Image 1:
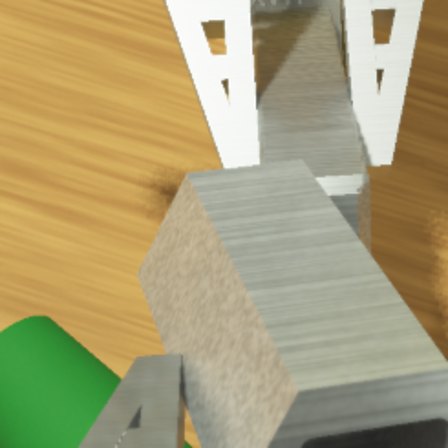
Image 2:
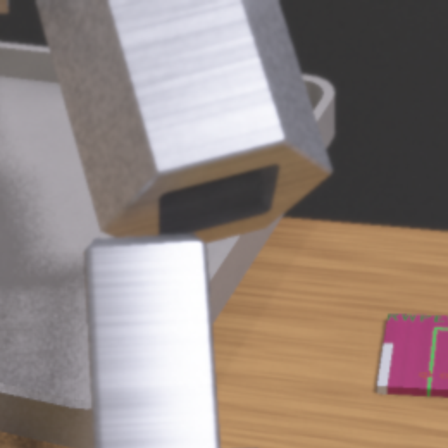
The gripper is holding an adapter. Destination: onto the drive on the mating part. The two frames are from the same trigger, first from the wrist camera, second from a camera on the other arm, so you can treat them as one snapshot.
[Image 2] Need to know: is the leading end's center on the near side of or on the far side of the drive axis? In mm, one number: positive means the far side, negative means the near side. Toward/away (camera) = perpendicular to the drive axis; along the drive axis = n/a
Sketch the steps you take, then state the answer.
Image 2: leading end at [217, 203], drive at [143, 253]
Image 1: leading end at [248, 258], drive at [318, 233]
Let g be the gap along the axis, d the offset away from image 2's camera, and s the offset to the right in image 2
s ≈ 8.2 mm
In image 2 it looks 4.8 mm out along the axis: 0.93 g - 0.37 d + 0.01 s = 4.8
In image 1 it looks 1.7 mm out along the axis: 0.41 g + 0.9 d - 0.13 s = 1.7
Solving: g = 5.3 mm, d = 0.6 mm
So: 0.6

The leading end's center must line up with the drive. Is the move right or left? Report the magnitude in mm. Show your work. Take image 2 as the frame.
Leading end at [217, 203], drive at [143, 253]
Gap along the axis ≈ 5.3 mm
Pushed straight on, it lands at [220, 249]
Its miss has a component of 76.8 px right
Scale that way ≈ 9.35 px/mm
Offset = 76.8 / 9.35 = 8.2 mm
So: Left, 8.2 mm

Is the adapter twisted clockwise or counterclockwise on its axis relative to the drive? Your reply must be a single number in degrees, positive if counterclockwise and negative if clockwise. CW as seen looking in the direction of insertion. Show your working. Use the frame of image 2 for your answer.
Across its leading end, its midline runs from [108, 231] to [325, 175]
Matched to the drive, that would run from [108, 230] to [325, 176]
So it's rolled about 1° clockwise
So: -1

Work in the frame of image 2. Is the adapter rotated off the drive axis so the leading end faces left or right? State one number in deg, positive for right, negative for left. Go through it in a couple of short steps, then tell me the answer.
Leading end at [217, 203]
20 mm back along its center line: [168, 40]
If it were straight, that would be at [205, 34]
The difference has a component of 37.2 px left
At about 9.04 px/mm, that's 37.2 / 9.04 = 4.1 mm
Its tail end leans asin(4.1 / 20) = 12° that way, so its leading end points right
So: 12
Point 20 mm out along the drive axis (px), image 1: [328, 311]
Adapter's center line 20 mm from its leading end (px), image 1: [291, 337]
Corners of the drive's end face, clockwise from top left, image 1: [270, 194], [361, 188], [364, 271], [276, 277]
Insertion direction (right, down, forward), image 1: [-0.04, -0.52, 0.85]
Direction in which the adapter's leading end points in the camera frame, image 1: [-0.24, -0.50, 0.83]
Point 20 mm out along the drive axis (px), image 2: [133, 81]
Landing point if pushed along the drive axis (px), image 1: [248, 238]
